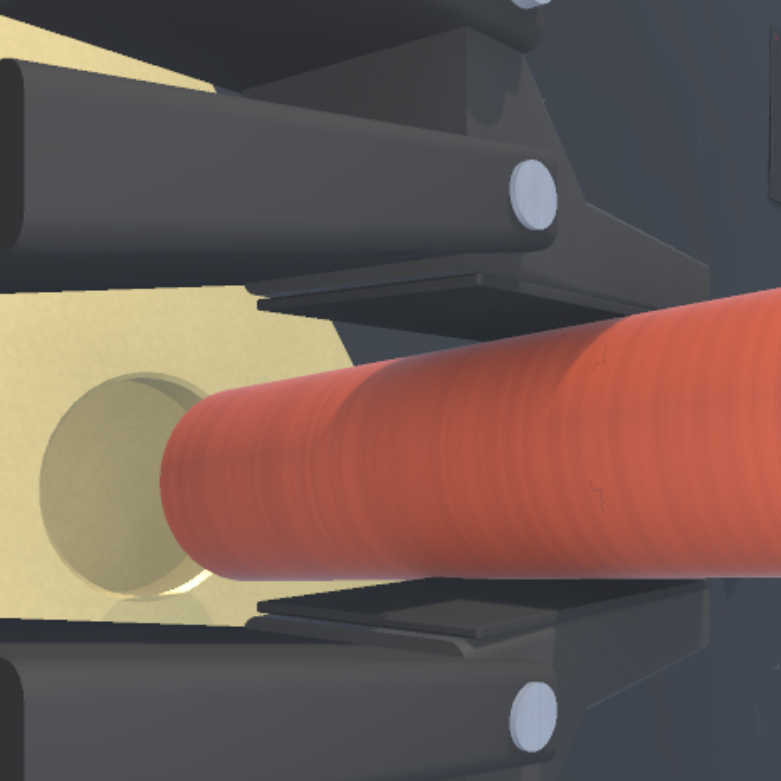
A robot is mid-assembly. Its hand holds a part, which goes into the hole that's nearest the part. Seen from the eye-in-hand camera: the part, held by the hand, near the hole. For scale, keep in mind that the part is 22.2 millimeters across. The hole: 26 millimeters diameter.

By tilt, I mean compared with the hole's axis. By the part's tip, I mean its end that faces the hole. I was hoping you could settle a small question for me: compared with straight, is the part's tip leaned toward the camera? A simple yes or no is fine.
No
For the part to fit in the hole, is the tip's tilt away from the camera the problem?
Yes
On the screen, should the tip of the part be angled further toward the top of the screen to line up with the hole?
Yes
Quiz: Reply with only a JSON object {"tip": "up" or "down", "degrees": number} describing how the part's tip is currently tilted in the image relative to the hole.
{"tip": "down", "degrees": 4.1}
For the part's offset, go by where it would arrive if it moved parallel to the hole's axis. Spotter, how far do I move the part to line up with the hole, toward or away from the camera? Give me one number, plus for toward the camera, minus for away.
+4 mm
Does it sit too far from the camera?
Yes.
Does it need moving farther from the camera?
No.
